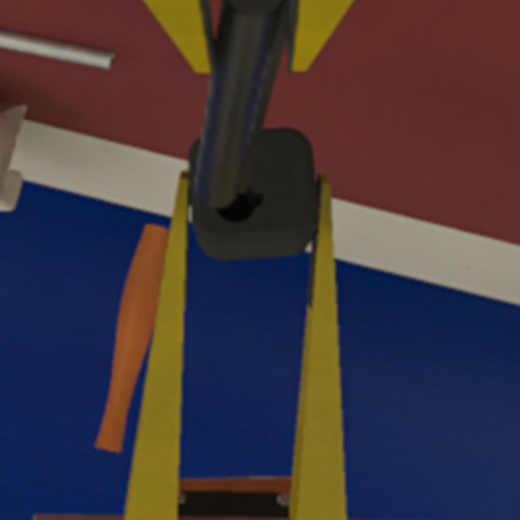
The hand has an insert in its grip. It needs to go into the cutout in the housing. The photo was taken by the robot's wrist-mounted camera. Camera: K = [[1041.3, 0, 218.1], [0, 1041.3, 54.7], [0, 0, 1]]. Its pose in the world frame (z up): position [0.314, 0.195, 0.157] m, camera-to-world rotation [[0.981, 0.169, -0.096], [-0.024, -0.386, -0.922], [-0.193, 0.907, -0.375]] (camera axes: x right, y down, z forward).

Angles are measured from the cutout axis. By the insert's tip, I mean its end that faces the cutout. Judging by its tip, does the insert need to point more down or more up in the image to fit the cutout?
up

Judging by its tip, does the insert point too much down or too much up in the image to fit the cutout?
down

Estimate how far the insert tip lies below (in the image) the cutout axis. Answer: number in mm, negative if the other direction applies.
2

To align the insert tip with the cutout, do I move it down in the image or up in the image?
up

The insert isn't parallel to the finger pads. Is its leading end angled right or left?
left

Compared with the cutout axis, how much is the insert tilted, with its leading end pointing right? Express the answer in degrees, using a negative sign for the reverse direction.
-6

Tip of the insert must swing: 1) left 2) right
2

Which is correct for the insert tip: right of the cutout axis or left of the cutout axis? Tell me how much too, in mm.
4 mm left

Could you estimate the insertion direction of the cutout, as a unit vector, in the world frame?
[0.00, -1.00, -0.07]

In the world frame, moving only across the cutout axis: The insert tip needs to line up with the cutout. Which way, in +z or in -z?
-z

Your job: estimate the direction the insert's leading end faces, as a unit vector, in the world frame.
[-0.07, -0.99, 0.12]

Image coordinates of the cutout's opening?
(235, 201)

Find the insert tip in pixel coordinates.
(216, 187)

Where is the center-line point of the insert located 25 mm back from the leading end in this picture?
(225, 140)

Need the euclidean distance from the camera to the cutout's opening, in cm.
25.3 cm

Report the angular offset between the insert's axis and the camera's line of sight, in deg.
22

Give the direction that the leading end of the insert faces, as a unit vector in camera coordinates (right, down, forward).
[-0.07, 0.48, 0.87]

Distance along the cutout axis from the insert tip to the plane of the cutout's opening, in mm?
Unclear from nearly end-on: roughly 19 to 46 mm. A side view would help.

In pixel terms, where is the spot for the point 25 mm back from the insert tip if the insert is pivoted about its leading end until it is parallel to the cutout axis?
(211, 161)

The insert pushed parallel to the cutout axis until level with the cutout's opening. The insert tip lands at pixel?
(220, 208)

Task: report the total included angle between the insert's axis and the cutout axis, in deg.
12
